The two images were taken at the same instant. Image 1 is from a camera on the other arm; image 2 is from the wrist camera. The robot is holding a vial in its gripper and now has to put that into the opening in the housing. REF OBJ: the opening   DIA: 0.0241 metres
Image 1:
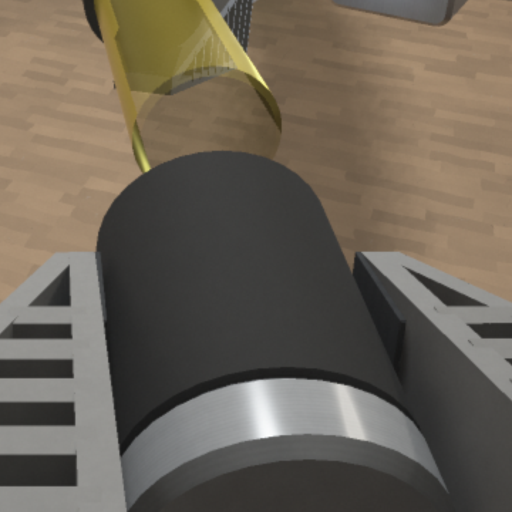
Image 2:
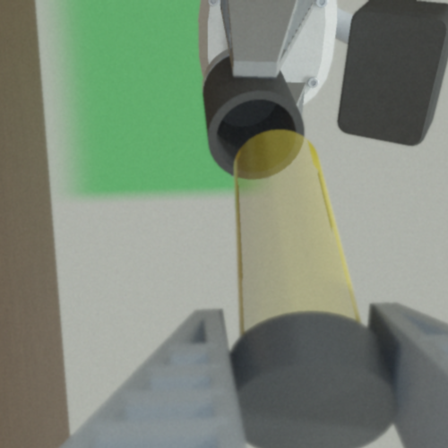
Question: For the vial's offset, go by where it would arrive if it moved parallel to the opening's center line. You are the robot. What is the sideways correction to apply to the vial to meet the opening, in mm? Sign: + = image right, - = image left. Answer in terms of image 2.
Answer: -3.1 mm

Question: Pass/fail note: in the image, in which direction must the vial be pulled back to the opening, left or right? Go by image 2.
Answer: Left

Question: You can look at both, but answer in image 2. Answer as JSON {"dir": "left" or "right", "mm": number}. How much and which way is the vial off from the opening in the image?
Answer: {"dir": "right", "mm": 3.1}

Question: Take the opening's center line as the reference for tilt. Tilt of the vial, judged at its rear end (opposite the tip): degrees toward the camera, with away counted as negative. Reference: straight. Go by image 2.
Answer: -2°

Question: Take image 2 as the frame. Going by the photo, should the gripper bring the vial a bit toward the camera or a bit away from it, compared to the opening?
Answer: A bit away from the camera, 1.9 mm.

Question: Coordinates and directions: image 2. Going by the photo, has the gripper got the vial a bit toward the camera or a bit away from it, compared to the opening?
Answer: A bit toward the camera, 1.9 mm.

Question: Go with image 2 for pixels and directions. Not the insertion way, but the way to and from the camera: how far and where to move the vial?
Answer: 1.9 mm farther from the camera

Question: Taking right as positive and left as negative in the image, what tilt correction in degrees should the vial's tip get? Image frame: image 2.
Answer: -5°
